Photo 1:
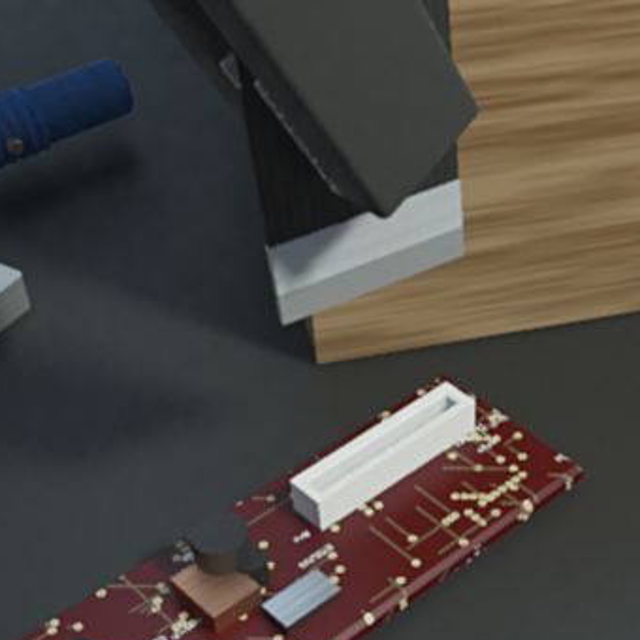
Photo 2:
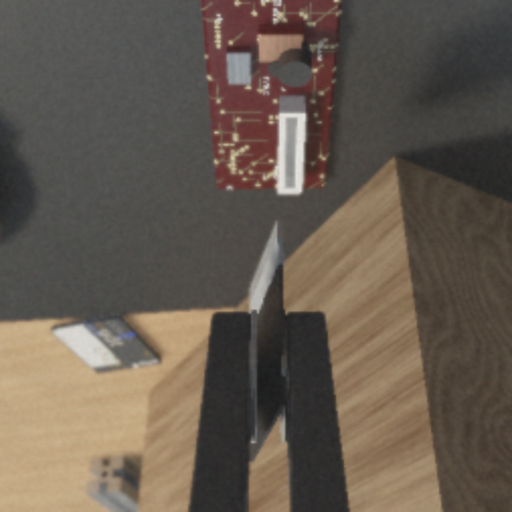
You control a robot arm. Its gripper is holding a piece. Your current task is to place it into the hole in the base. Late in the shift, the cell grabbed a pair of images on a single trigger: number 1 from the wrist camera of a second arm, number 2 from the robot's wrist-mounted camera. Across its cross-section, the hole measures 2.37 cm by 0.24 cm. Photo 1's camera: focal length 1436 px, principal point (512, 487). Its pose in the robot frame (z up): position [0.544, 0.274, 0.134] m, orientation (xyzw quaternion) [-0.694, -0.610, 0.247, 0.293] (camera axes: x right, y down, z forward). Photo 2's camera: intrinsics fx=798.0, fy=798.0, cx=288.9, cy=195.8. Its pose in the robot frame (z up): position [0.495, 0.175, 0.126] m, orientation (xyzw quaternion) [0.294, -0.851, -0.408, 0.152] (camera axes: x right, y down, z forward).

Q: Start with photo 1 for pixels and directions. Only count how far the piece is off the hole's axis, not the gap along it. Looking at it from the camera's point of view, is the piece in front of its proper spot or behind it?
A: front
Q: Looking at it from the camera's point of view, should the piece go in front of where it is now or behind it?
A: behind
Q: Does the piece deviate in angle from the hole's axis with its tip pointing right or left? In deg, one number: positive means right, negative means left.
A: 2
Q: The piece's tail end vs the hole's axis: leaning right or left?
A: left
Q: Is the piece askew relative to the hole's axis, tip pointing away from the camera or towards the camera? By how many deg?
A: away, 2°
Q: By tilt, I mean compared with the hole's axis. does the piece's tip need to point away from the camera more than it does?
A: no
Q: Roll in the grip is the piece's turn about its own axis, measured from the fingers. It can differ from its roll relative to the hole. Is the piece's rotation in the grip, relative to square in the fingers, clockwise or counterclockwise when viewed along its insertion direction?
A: Clockwise
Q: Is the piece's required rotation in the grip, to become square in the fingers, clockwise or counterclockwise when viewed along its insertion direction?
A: Counterclockwise
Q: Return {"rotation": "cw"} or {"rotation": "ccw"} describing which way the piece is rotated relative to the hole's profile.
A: {"rotation": "cw"}
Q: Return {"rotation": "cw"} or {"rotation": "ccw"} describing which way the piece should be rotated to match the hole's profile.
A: {"rotation": "ccw"}
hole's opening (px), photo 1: (385, 439)
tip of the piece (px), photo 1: (373, 286)
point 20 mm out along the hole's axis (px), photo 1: (377, 316)
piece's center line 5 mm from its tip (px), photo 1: (369, 250)
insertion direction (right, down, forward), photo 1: [-0.01, 0.71, 0.71]
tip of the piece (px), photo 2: (265, 255)
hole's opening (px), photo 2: (291, 155)
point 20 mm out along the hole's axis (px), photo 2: (293, 227)
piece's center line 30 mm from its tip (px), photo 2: (266, 396)
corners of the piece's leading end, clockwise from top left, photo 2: (277, 219), (283, 220), (255, 287), (250, 286)
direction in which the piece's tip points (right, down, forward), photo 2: [-0.02, -0.76, 0.65]
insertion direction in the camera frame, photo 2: [-0.02, -0.78, 0.62]
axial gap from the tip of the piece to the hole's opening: 30.0 mm
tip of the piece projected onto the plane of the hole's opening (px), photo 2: (265, 140)
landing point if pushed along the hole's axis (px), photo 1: (386, 480)
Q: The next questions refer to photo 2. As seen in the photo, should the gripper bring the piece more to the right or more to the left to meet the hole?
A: It should bring it more to the right.
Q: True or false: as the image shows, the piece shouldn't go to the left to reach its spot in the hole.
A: True
